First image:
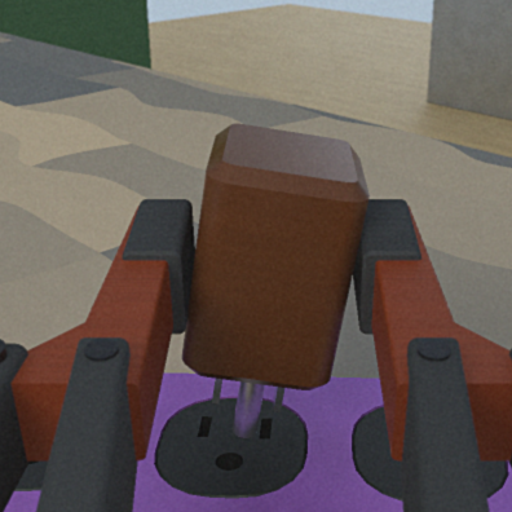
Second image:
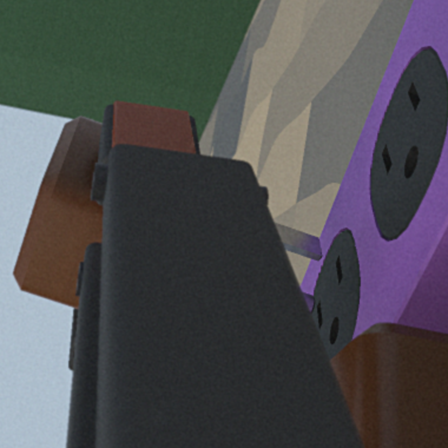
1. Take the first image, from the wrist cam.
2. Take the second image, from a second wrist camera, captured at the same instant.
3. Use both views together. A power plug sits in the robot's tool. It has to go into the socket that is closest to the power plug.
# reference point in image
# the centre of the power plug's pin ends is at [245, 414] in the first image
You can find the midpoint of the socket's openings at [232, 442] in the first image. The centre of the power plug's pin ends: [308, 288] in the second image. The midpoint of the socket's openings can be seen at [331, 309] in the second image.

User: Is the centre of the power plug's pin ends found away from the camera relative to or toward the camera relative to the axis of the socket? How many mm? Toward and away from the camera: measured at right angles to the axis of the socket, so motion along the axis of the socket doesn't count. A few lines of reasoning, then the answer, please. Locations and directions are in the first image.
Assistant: The first image: tip at [245, 414], socket at [232, 442]
The second image: tip at [308, 288], socket at [331, 309]
Let g be the gap along the axis, d the offset away from the first image's camera, and s the offset to the right in the first image
s ≈ 2.7 mm
In the first image it looks 5.3 mm out along the axis: 0.8 g + 0.6 d - 0.01 s = 5.3
In the second image it looks -3.3 mm across the axis (down is positive): -0.55 d - 0.83 s = -3.3
Solving: g = 5.2 mm, d = 1.9 mm
Answer: away, 1.9 mm

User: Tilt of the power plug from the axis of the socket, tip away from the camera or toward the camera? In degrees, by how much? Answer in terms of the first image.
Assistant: away, 1°

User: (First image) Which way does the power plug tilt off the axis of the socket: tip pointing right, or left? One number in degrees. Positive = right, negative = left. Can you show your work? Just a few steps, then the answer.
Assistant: Tip at [245, 414]
50 mm back along its center line: [284, 184]
If it were straight, that would be at [239, 181]
The difference has a component of 44.8 px right
At about 5.59 px/mm, that's 44.8 / 5.59 = 8.0 mm
Its back end leans asin(8.0 / 50) = 9° that way, so its tip points left
Answer: -9
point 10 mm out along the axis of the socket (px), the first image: [231, 401]
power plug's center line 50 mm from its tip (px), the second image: [70, 207]
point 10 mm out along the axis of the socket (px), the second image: [282, 300]
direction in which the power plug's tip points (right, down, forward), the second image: [0.94, 0.32, 0.09]
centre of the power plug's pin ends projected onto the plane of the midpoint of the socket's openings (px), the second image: [334, 293]
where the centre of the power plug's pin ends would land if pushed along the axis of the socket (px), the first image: [246, 436]
